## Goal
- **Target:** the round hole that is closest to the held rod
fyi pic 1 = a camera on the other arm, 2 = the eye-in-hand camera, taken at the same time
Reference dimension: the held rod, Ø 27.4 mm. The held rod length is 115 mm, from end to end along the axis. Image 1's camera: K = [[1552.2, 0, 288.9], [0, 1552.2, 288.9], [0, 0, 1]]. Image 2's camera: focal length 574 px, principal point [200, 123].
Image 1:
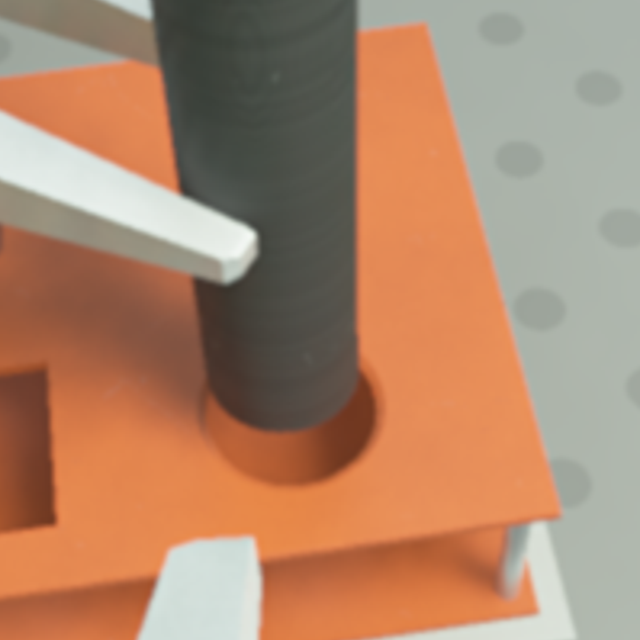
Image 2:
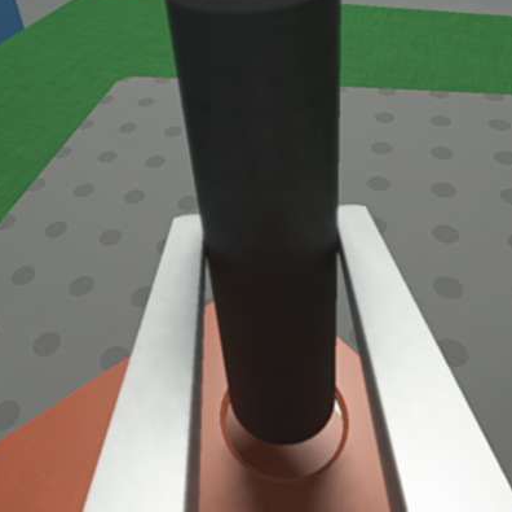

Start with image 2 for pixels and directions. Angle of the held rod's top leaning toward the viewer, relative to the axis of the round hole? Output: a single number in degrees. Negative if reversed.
0
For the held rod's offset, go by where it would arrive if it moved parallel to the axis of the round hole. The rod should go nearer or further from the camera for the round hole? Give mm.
Further, 1.2 mm.
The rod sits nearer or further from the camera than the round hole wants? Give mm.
Nearer, 1.2 mm.
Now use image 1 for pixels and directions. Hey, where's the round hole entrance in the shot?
[291, 406]
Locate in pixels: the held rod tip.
[283, 373]
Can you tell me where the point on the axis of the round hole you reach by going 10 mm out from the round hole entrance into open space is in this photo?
[289, 377]
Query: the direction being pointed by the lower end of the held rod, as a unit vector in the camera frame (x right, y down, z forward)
[0.04, 0.58, 0.81]
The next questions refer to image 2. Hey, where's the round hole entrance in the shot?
[283, 414]
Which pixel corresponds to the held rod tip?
[281, 396]
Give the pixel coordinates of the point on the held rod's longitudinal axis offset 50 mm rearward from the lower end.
[271, 262]
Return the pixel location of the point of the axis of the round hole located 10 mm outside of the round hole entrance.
[281, 393]
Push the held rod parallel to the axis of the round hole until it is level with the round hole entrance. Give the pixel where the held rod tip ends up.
[283, 418]
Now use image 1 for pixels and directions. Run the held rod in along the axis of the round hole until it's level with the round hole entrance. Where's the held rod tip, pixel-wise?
[285, 404]
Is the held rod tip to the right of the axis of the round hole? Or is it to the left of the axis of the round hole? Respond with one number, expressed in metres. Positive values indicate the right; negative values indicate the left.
-0.0010
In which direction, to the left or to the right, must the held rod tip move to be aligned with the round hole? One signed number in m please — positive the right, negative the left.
0.0010
